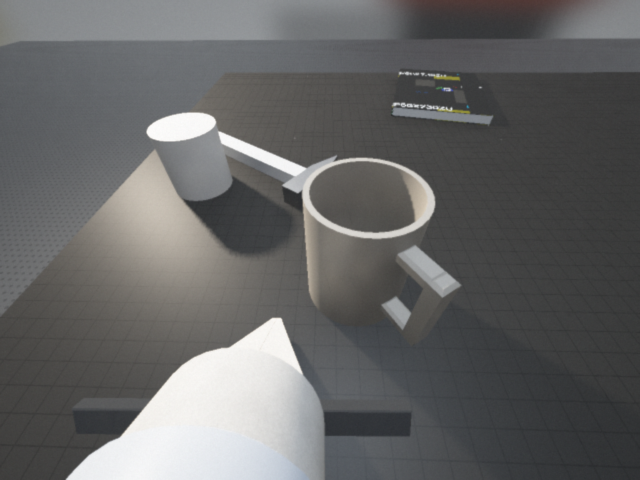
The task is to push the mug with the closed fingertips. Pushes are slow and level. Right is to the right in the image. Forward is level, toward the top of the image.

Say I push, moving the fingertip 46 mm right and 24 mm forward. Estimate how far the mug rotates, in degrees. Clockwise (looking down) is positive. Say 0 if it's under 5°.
0

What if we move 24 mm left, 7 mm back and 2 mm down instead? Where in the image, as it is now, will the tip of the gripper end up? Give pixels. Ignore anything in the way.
[239, 334]

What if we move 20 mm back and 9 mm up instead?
[271, 347]

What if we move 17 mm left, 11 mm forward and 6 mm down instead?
[255, 312]

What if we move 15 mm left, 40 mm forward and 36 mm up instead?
[254, 241]

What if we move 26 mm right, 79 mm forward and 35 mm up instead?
[315, 205]

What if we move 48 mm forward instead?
[283, 265]
